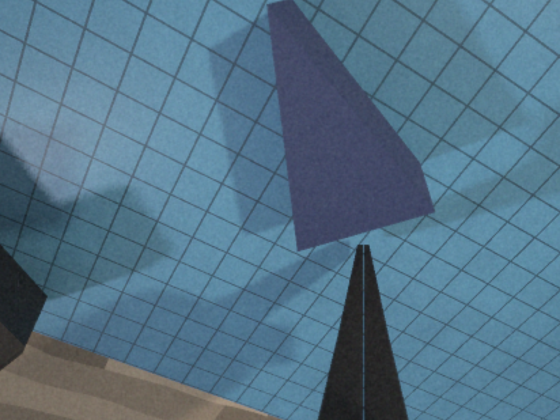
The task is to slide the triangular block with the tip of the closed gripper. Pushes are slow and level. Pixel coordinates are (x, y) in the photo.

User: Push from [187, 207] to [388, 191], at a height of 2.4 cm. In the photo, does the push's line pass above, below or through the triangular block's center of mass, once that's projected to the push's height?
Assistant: Below it

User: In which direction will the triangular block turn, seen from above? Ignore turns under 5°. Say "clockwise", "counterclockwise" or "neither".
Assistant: counterclockwise
